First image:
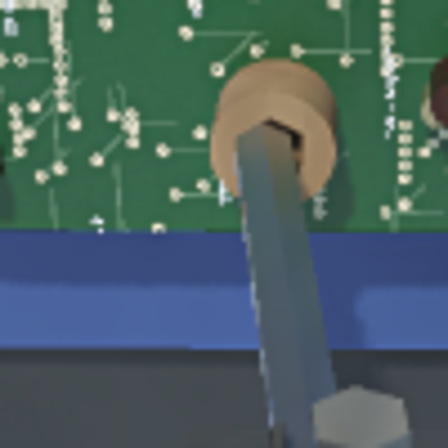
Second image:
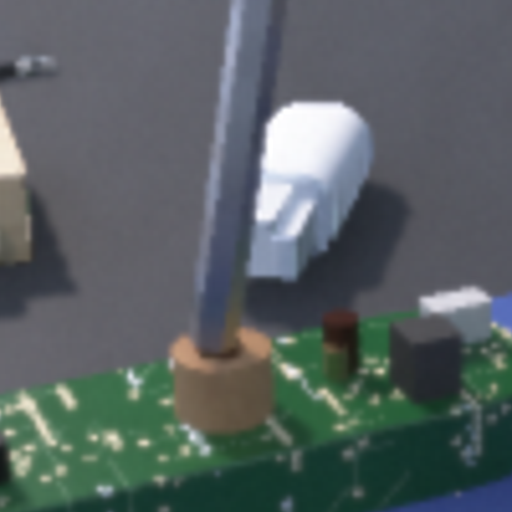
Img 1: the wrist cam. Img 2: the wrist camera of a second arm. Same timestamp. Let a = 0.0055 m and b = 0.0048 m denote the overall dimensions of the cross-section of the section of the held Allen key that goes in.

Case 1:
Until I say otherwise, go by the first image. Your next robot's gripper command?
Tilt the held Allen key's tail end 9 degrees left and 5 degrees toward the camera, pivoting on its tip. Move the held Allen key 1 mm right. Then guide it straight in.
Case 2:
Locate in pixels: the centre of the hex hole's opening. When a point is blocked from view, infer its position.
(272, 151)
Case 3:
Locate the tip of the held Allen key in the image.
(261, 148)
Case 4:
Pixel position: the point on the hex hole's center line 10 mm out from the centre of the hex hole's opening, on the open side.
(265, 201)
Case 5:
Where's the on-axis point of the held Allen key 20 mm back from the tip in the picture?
(282, 277)
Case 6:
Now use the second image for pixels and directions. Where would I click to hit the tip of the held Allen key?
(212, 343)
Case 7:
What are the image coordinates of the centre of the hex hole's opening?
(221, 348)
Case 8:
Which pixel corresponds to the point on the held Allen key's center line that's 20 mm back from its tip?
(235, 180)
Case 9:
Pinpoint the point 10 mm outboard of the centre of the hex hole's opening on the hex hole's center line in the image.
(216, 265)
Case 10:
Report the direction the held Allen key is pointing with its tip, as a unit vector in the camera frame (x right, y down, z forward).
[-0.18, 0.88, 0.45]
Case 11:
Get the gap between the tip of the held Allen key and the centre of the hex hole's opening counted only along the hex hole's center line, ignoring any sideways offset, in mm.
1
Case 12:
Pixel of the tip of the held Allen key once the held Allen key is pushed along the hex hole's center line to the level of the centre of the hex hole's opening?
(212, 348)
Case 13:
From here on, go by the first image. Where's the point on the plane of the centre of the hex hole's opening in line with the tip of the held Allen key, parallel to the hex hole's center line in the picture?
(262, 145)
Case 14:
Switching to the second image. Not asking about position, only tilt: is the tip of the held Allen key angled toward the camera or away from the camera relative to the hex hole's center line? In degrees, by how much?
4 degrees away
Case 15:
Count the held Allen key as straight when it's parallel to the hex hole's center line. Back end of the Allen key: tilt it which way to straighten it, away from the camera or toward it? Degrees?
Away from the camera, 4°
